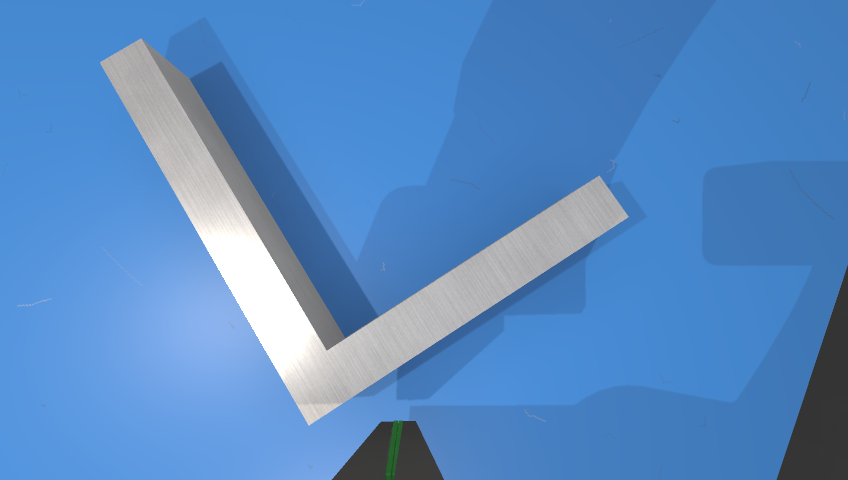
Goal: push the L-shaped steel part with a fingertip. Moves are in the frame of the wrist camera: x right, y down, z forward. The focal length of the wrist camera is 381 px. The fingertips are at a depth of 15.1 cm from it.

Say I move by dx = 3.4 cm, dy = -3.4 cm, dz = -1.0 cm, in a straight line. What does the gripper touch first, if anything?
Nothing

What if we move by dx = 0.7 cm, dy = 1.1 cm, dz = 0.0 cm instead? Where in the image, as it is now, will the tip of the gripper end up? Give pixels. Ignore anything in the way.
(416, 459)
